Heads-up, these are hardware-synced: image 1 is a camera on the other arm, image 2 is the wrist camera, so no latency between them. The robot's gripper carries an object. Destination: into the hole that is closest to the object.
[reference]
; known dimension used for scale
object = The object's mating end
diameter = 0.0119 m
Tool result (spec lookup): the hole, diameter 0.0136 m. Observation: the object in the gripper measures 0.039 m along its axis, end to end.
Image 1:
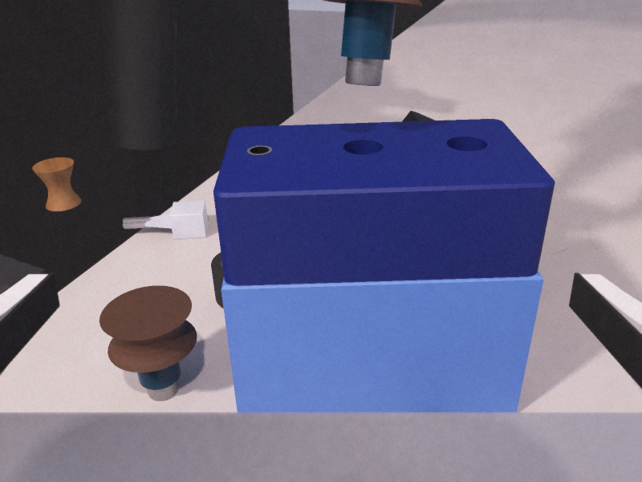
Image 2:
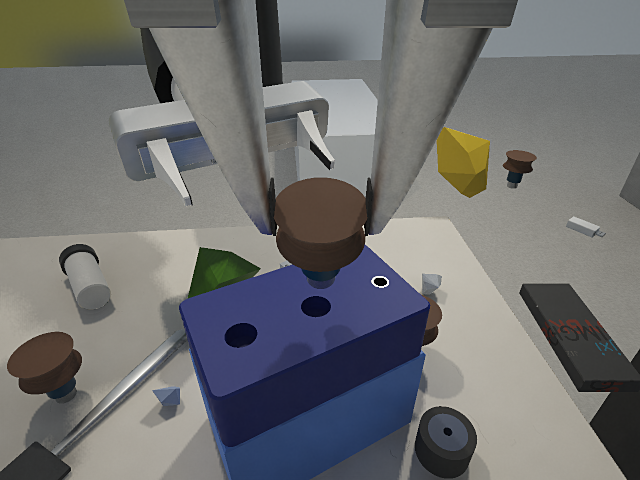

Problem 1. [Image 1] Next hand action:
Swing the object's rear end 4.9° to the left and 11.6° nearer to the camera, pivoting on its bottom. Shift the object 5 mm nearer to the camera. Then slide it straight in.
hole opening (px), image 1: (363,146)
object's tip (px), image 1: (362,84)
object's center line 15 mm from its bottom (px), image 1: (367,36)
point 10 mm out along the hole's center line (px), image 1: (363,118)
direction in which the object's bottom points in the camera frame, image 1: [-0.07, 0.94, 0.33]
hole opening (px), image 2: (315,306)
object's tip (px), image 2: (320,278)
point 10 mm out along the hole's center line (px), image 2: (315,289)
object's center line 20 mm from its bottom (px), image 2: (320,245)
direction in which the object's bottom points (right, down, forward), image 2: [0.00, 0.68, 0.73]
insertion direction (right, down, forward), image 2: [0.00, 0.82, 0.57]
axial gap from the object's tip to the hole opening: 20 mm
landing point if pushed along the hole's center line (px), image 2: (320,313)
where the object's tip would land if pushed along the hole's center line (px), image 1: (362,141)

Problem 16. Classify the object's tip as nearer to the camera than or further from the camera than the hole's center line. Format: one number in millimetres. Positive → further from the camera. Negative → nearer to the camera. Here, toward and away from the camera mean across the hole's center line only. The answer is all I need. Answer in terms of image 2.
-4

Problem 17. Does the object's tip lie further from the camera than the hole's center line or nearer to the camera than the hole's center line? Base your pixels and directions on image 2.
nearer
